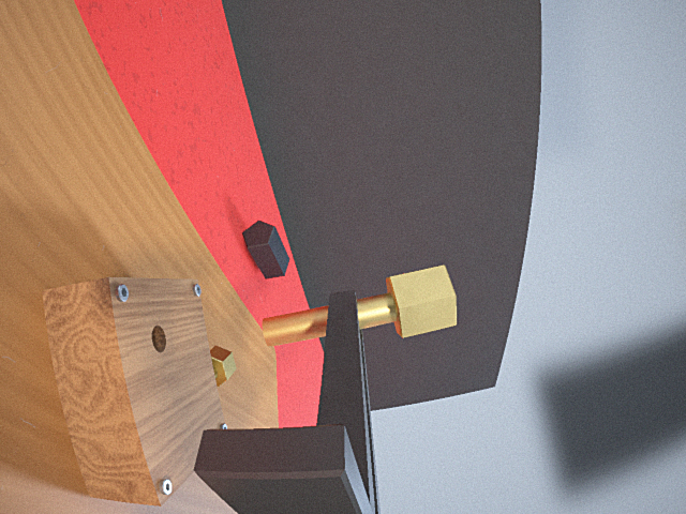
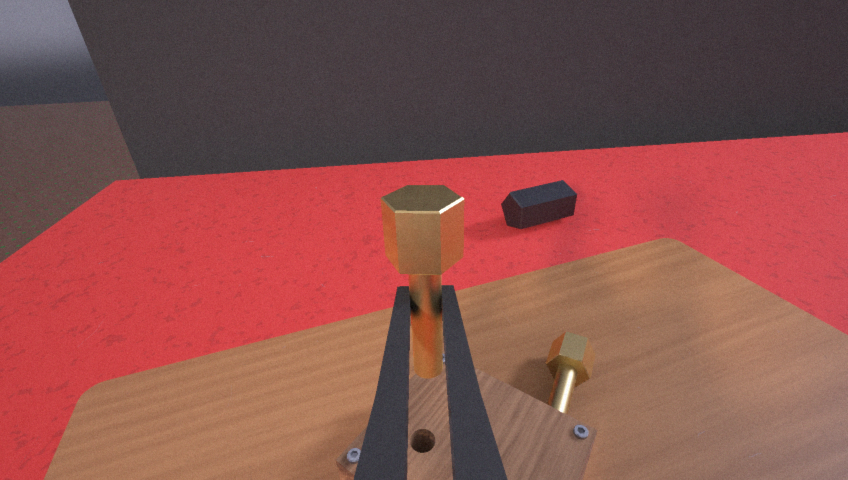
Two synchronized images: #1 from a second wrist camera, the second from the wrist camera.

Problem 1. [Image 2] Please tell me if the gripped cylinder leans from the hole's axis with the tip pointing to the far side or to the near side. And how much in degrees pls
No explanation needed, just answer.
4° to the near side
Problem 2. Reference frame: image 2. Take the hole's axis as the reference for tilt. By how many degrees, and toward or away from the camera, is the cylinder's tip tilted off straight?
4 degrees, toward the camera.
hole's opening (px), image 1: (159, 338)
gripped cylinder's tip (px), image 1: (266, 332)
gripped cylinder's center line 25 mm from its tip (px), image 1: (333, 319)
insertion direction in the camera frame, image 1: [-0.98, 0.17, 0.05]
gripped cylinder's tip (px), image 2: (428, 367)
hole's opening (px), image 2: (422, 440)
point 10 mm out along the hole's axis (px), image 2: (421, 425)
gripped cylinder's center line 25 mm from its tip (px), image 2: (426, 312)
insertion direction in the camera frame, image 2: [0.03, 0.86, 0.51]
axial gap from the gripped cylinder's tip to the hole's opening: 44.1 mm
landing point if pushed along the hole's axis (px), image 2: (430, 440)
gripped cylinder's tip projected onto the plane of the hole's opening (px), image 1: (162, 345)
